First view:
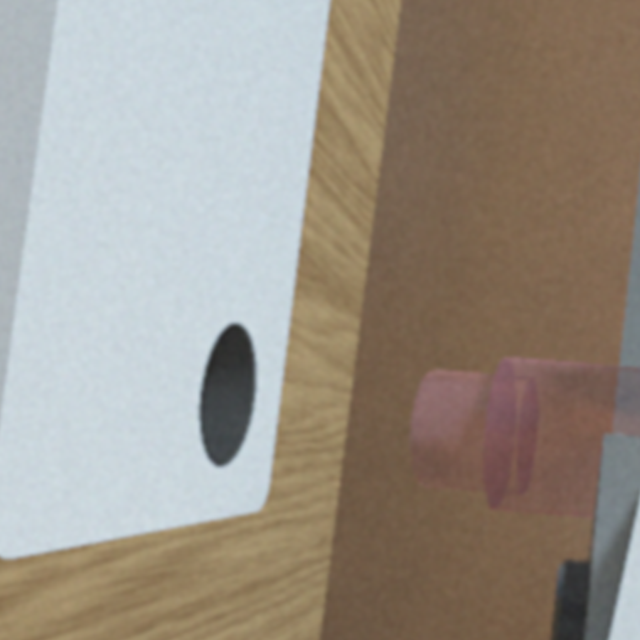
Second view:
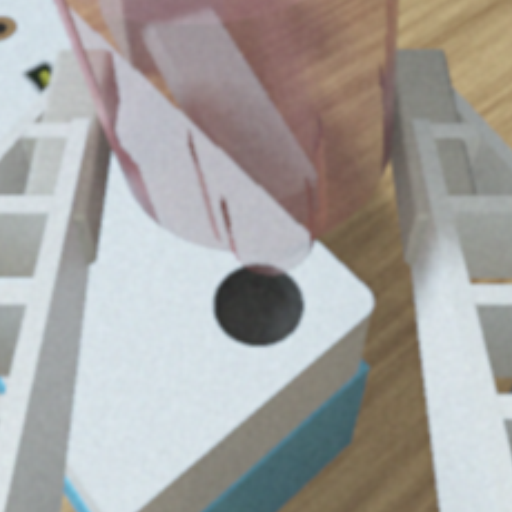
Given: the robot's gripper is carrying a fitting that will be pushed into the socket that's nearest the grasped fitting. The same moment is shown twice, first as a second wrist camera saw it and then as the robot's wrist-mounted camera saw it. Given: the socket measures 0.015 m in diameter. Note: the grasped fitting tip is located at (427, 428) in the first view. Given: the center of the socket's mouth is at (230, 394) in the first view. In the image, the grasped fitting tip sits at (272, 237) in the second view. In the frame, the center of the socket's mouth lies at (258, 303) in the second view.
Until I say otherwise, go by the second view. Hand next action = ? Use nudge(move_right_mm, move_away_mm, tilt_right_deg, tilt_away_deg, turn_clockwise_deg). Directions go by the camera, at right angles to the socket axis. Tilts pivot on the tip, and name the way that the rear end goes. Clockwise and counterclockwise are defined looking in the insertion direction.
nudge(-2.0, 0.0, 6, 3, 0)
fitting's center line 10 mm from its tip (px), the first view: (516, 435)
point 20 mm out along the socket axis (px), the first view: (419, 415)
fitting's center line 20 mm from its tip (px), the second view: (259, 162)
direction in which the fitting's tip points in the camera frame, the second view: [0.11, 0.63, 0.77]
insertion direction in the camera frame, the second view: [0.00, 0.68, 0.74]
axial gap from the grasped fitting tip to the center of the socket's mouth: 0.021 m
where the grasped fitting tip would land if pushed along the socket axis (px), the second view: (270, 303)
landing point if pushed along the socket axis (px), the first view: (233, 407)
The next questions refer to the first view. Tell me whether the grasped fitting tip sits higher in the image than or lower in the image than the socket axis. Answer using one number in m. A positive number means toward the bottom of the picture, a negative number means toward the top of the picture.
+0.001
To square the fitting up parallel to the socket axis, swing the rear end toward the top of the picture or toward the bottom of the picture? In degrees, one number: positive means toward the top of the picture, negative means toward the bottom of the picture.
-2
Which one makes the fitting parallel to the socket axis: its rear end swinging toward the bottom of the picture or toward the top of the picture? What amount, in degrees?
2° down
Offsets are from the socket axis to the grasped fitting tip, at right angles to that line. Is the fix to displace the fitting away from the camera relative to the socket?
No
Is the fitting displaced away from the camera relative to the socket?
Yes
